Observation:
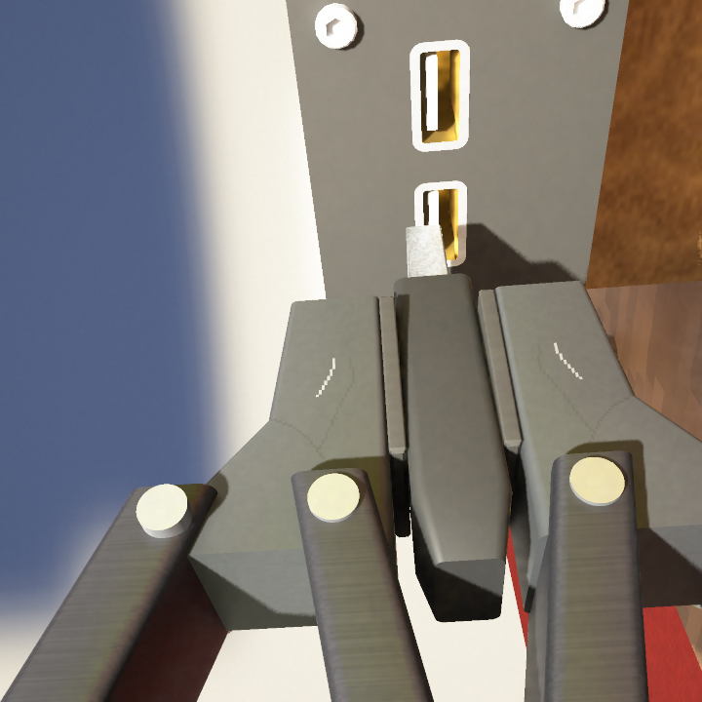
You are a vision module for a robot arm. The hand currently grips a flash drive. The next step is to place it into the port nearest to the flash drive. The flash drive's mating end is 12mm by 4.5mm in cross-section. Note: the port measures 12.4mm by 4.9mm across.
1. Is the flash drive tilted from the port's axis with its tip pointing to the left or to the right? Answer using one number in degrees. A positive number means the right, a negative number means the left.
0
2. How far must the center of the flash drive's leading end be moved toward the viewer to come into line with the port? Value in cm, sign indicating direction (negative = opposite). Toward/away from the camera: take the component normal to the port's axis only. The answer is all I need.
-0.1
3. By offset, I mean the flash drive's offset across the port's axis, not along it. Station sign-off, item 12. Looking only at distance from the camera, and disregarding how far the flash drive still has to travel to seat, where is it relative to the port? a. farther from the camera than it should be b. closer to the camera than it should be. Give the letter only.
b
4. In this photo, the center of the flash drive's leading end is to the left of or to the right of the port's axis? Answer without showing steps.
Left
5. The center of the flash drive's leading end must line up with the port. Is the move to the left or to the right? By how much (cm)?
Right, 0.3 cm
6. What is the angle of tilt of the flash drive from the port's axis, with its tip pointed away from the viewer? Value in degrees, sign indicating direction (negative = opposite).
0
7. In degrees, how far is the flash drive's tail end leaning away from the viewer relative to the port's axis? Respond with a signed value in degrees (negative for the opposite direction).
0
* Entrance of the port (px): (440, 226)
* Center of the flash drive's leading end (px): (424, 261)
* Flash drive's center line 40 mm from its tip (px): (458, 513)
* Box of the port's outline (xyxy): [422, 188, 458, 261]
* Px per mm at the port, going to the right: 7.1
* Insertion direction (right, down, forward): [-0.02, -0.70, 0.71]
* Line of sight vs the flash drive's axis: 38 degrees
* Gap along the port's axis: 0.9 cm
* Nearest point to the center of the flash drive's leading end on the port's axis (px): (447, 267)
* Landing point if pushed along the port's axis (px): (418, 221)
